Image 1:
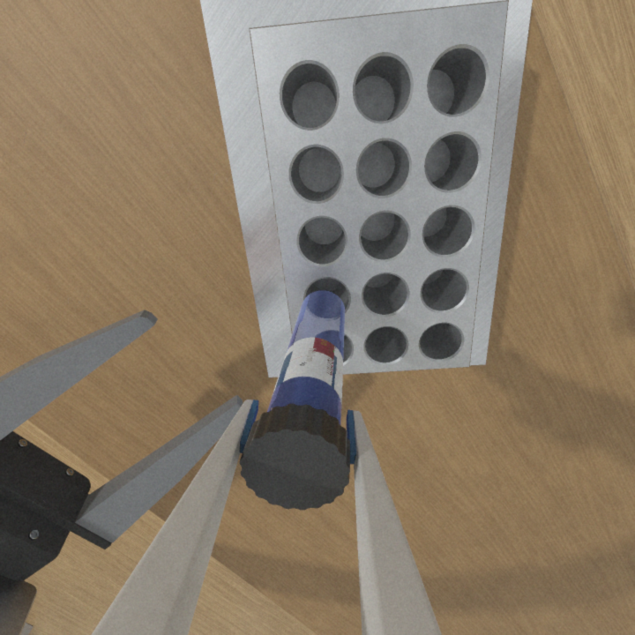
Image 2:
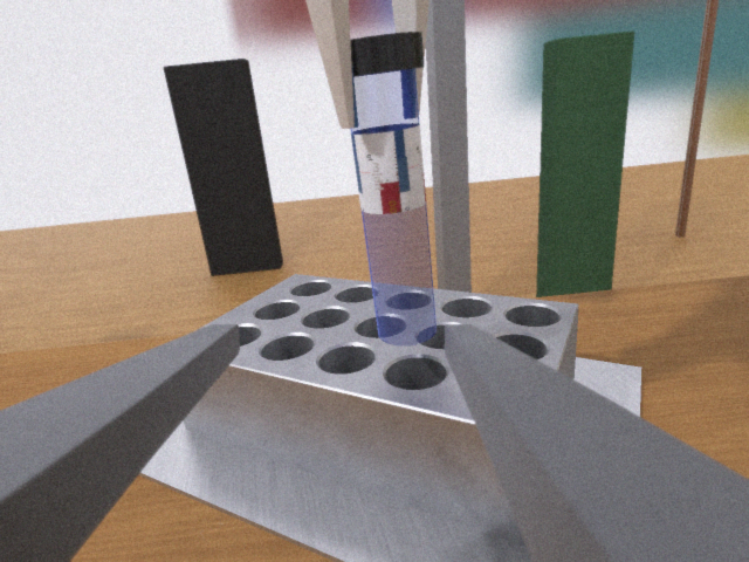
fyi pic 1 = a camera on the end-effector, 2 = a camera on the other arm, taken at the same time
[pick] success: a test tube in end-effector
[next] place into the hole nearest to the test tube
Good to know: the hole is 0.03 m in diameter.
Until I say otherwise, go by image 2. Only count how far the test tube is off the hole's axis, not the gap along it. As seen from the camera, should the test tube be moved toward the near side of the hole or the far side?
far
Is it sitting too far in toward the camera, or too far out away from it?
Too far in toward the camera
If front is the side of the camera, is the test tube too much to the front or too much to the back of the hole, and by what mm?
Too much to the front, 1.1 mm.
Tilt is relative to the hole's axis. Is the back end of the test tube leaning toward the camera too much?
Yes
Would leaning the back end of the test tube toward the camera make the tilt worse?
Yes
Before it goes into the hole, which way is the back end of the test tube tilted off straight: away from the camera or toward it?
The back end is tilted 2° toward the camera.
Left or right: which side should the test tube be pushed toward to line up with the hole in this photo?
right
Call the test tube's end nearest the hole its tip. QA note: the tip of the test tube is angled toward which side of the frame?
Right
